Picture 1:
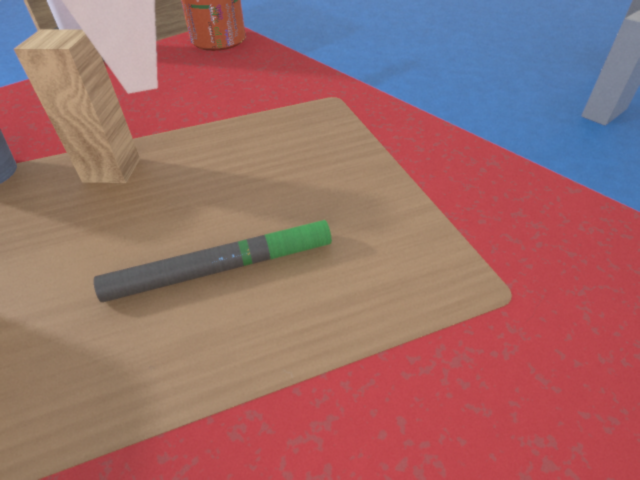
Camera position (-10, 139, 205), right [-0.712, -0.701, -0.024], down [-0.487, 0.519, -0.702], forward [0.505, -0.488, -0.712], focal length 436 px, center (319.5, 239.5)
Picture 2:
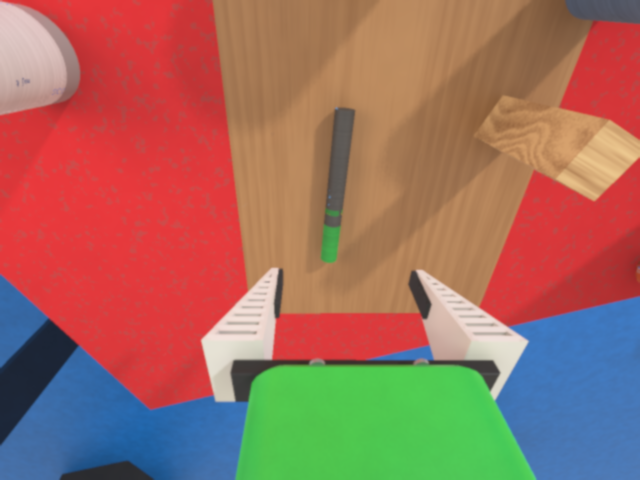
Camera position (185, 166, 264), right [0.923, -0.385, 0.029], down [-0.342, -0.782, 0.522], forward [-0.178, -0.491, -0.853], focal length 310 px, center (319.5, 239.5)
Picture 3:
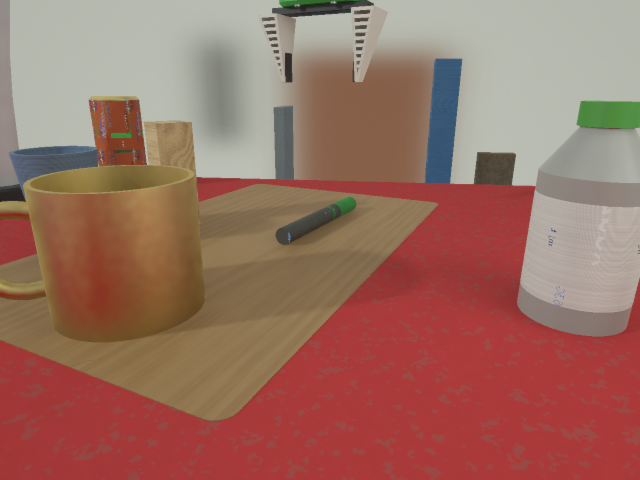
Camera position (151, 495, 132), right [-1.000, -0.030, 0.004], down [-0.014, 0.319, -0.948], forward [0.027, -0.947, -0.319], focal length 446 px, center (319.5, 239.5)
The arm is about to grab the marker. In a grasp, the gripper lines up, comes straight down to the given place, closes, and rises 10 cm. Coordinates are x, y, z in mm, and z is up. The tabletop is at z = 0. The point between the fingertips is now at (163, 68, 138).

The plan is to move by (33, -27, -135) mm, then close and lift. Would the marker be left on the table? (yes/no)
yes
